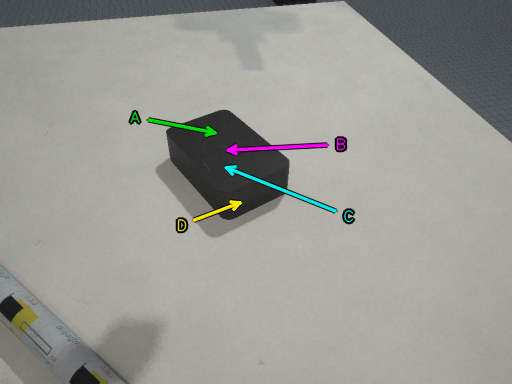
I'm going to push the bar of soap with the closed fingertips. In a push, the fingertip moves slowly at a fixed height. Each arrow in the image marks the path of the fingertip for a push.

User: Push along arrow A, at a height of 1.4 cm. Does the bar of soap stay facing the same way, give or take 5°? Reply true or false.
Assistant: false
